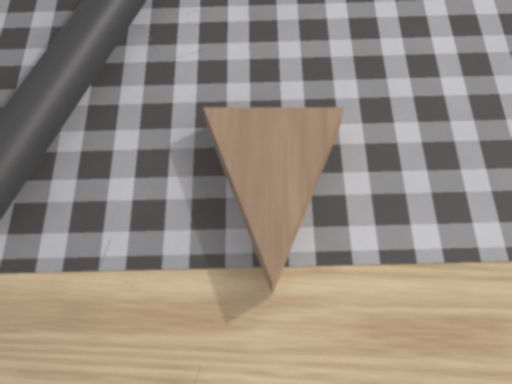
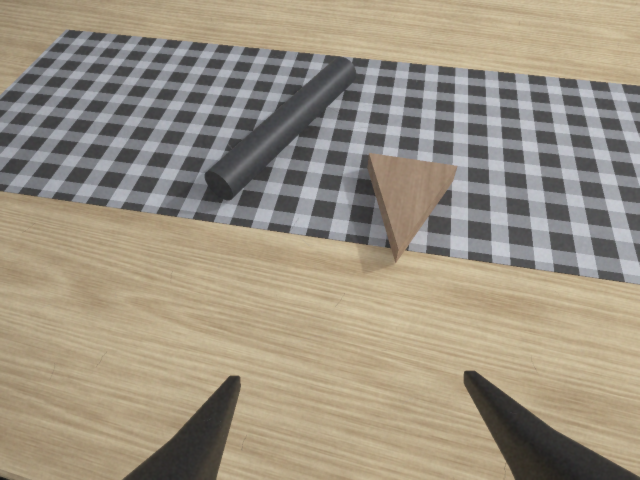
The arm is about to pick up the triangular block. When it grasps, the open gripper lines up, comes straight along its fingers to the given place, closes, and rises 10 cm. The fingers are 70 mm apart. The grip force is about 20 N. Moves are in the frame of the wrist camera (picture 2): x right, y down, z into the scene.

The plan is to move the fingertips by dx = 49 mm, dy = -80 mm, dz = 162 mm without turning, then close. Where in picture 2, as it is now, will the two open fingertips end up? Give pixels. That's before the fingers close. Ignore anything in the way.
(356, 186) and (463, 184)

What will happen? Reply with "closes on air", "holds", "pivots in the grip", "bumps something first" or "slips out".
slips out
